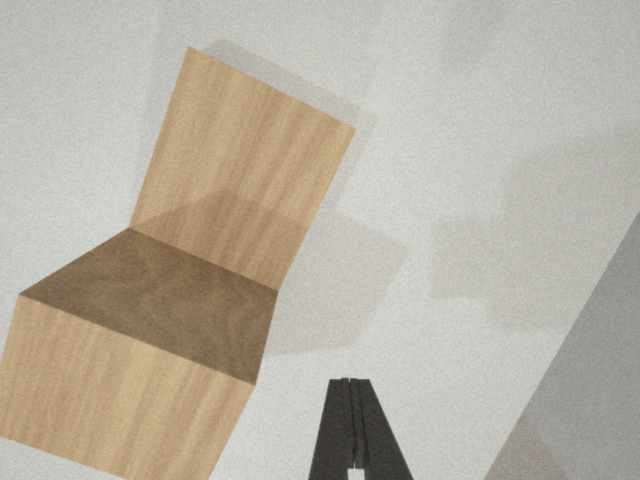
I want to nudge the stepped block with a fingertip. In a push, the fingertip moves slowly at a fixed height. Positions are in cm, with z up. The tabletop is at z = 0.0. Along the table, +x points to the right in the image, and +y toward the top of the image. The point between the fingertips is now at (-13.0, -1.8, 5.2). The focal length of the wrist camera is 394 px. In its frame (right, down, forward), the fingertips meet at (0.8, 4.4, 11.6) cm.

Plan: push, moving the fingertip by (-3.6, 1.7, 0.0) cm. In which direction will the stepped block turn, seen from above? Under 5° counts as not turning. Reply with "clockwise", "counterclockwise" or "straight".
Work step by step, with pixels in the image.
The push goes from (348, 390) to (221, 338).
In the image, it goes mostly left.
The center of mass is at (182, 300). Projected to the push's height, it's at (153, 341).
The push's line passes above the center of mass.
Pushing left, above the center of mass, turns it counterclockwise.
Answer: counterclockwise

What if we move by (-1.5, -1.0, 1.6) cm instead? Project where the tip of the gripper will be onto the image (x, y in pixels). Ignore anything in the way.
(296, 463)

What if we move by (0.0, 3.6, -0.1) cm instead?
(351, 273)

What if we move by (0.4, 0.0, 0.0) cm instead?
(362, 390)

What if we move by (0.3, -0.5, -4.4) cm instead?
(349, 326)

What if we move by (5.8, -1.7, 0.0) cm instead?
(536, 437)

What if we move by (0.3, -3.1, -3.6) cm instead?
(348, 394)

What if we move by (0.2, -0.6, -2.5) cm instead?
(351, 357)
